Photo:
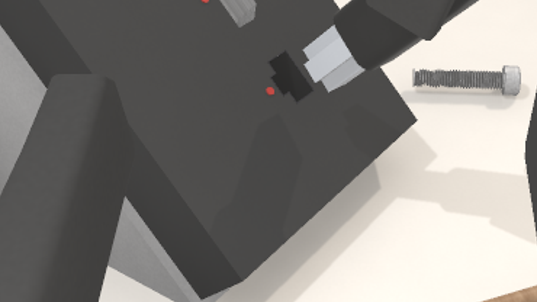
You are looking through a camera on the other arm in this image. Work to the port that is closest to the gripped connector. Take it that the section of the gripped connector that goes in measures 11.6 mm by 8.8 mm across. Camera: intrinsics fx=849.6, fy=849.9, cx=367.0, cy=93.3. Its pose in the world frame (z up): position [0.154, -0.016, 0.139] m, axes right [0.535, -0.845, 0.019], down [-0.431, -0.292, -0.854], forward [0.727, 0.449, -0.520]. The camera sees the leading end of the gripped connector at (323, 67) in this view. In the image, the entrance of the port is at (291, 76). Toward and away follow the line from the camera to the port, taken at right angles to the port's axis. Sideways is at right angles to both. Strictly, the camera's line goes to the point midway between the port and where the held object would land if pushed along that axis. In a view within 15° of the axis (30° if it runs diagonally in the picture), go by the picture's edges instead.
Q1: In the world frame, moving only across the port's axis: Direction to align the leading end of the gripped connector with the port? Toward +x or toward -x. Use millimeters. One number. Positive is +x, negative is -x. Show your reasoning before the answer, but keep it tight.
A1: Move toward the bottom of the picture ≈ -2.7 mm, along [0.00, -0.70, -0.72]
Move further from the camera ≈ -0.5 mm, along [1.00, 0.00, 0.00]
x: -2.7 × 0.0 + -0.5 × 1.0 = -0.5 mm
=> -0.5
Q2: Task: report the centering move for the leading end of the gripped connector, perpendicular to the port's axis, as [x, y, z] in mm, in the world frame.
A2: [-0.5, 1.9, 1.9]
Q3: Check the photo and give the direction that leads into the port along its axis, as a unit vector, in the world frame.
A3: [0.00, 0.72, -0.70]
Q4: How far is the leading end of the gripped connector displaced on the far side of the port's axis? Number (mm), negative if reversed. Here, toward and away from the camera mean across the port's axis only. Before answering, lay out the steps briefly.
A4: Leading end at (323, 67), port at (291, 76)
Gap along the axis ≈ 10.5 mm
Pushed straight in, it lands at (298, 84)
Its miss has a component of 1.5 px further from the camera
Scale that way ≈ 3.0 px/mm
Offset = 1.5 / 3.0 = 0.5 mm
=> 0.5
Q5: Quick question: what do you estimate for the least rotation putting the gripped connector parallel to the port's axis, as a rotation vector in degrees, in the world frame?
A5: [2, -1, -1]
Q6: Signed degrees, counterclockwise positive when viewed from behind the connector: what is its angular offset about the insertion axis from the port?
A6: -8
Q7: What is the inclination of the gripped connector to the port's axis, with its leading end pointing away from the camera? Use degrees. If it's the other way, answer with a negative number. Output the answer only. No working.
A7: -2
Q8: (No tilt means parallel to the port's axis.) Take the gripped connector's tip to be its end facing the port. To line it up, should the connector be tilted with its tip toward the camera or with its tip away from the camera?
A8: Tilt it 2° with its tip away from the camera.
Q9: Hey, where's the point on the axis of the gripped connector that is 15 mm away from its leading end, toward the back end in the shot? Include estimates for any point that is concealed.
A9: (363, 37)
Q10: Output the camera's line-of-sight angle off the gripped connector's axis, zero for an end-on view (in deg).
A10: 47 degrees
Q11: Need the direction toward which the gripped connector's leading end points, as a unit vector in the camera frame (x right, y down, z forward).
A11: [-0.62, 0.42, 0.66]
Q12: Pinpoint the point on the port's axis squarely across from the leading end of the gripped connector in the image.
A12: (316, 58)
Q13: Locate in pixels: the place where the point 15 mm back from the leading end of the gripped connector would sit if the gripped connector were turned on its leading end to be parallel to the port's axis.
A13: (363, 40)
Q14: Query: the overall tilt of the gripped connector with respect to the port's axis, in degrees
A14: 3 degrees
